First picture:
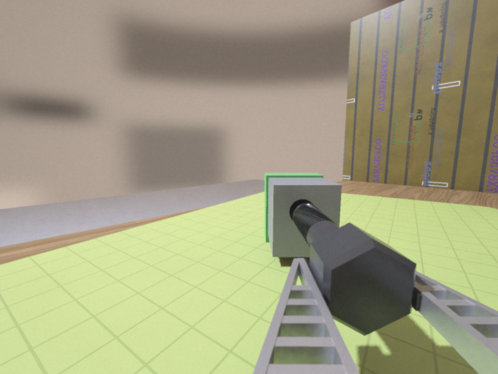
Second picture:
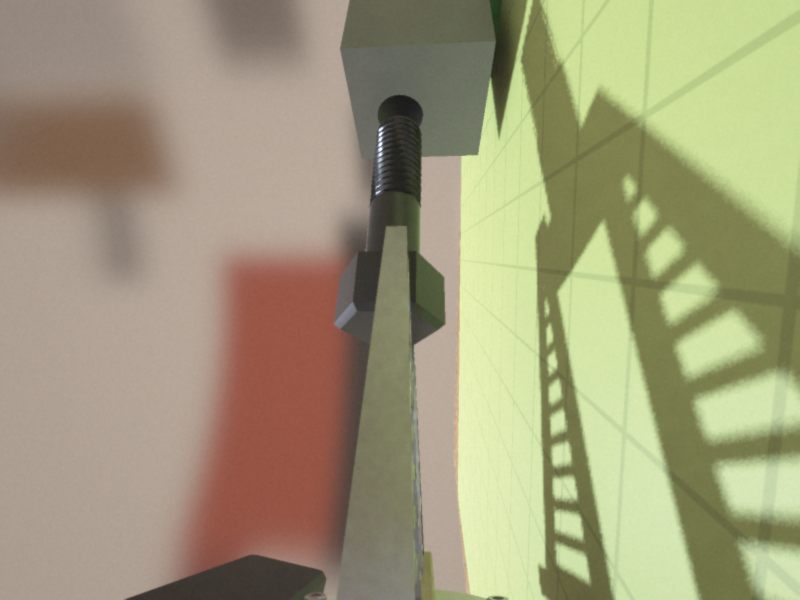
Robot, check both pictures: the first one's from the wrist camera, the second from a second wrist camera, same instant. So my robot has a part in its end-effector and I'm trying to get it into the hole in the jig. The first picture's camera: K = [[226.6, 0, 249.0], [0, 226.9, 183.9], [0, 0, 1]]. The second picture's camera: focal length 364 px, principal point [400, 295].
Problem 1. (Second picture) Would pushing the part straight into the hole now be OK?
Yes. It's lined up and straight, so push it straight in.

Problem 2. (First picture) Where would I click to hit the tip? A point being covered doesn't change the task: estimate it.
[305, 216]

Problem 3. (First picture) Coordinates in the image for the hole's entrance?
[302, 212]

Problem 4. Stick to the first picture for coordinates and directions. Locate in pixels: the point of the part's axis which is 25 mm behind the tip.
[318, 230]

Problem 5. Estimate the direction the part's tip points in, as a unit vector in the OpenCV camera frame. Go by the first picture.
[0.01, -0.14, 0.99]

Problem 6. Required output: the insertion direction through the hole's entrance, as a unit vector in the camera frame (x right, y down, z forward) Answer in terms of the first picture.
[0.01, -0.14, 0.99]

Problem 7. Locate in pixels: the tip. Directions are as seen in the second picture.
[399, 134]

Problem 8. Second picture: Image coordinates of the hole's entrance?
[400, 116]

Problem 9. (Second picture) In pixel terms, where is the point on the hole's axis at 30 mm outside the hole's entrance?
[397, 177]

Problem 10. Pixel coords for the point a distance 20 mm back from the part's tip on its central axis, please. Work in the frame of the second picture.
[396, 176]

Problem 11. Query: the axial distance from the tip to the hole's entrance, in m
0.0095

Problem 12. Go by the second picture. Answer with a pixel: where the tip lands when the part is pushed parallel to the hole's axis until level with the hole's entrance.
[400, 116]

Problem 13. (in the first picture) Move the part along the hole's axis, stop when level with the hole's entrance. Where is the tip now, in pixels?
[302, 211]

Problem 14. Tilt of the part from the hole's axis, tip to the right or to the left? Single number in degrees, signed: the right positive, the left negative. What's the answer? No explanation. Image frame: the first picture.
0.0
